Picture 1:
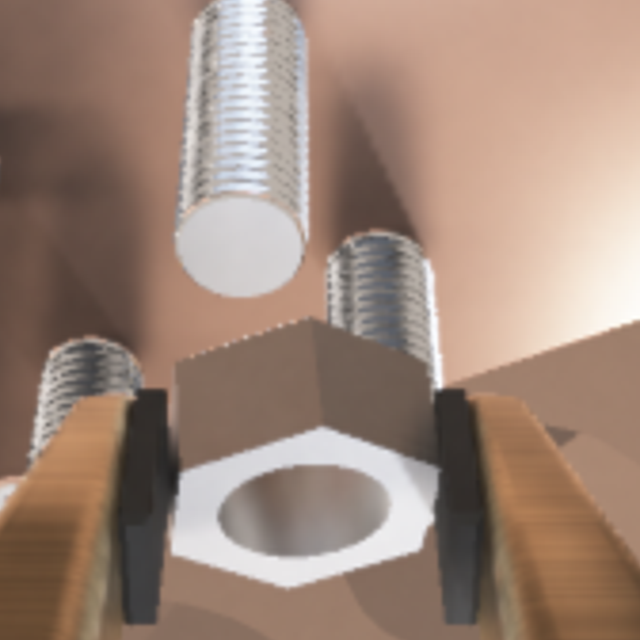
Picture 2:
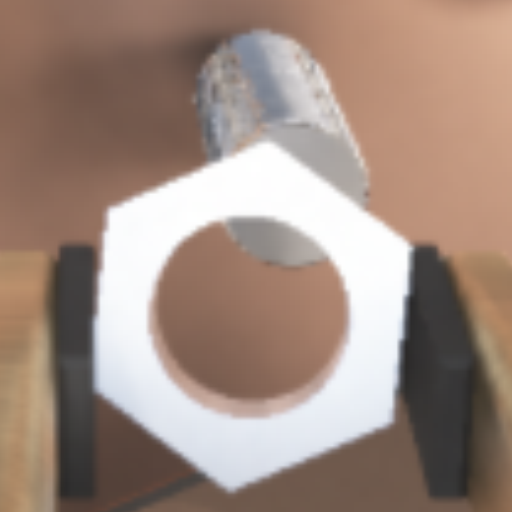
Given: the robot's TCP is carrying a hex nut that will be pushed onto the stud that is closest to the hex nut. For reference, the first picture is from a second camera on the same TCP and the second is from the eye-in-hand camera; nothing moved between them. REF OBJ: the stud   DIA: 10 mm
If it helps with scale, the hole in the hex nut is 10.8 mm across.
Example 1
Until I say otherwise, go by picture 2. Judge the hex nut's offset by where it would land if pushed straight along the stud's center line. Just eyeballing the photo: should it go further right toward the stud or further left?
It should go further right.
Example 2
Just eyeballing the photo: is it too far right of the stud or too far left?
It's too far left.
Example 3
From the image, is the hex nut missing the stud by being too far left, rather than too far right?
Yes
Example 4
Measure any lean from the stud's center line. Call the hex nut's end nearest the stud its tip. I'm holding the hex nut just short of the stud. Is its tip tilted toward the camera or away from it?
Away from the camera.
